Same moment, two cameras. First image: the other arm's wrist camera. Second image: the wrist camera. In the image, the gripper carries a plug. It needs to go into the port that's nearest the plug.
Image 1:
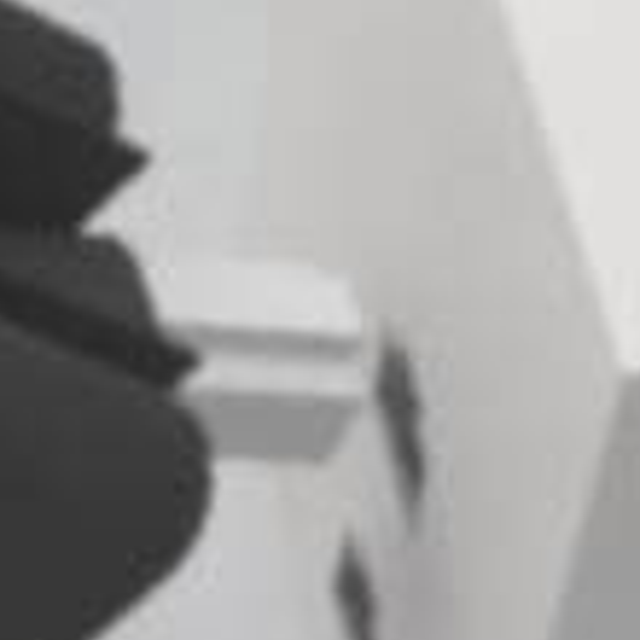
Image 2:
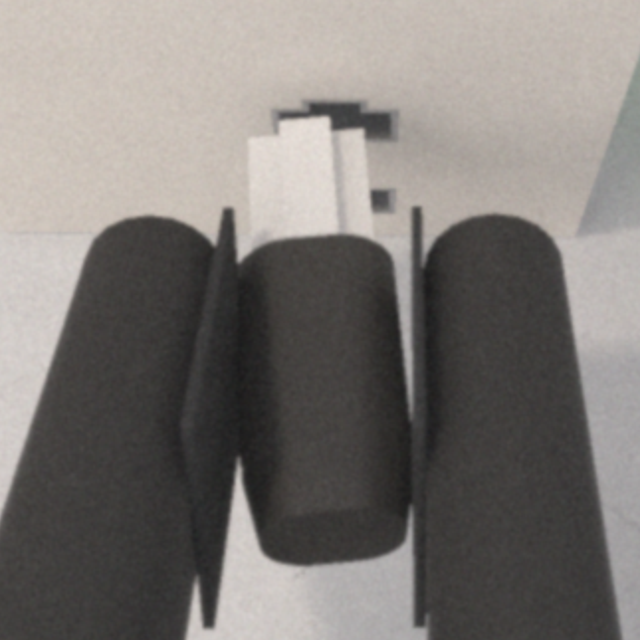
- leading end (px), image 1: (324, 364)
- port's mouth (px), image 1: (399, 430)
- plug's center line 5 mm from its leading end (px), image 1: (256, 360)
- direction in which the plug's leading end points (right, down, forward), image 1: [0.89, 0.04, 0.46]
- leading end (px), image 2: (307, 153)
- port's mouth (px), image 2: (335, 125)
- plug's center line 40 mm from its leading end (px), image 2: (331, 505)
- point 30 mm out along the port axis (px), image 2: (329, 402)
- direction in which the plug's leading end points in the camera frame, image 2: [-0.10, -0.76, 0.65]
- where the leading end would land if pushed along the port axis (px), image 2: (309, 108)
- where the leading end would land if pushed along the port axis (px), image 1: (400, 358)
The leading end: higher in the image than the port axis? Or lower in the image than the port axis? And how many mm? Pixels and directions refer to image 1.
higher, 4.7 mm
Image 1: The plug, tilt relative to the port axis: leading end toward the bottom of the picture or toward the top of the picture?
down
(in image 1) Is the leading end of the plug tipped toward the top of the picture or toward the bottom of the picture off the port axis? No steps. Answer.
down
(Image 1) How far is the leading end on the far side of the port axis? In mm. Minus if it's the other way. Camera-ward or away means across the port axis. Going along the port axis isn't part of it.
-1.6
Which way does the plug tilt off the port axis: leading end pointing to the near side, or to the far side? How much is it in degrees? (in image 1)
far side, 17 deg
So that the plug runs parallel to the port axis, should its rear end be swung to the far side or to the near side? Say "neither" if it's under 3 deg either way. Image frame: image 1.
far side
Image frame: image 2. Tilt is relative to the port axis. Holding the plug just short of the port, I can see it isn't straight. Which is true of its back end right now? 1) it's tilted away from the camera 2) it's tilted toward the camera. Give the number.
2
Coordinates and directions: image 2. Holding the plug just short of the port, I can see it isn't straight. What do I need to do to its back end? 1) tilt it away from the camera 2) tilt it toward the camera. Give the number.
1
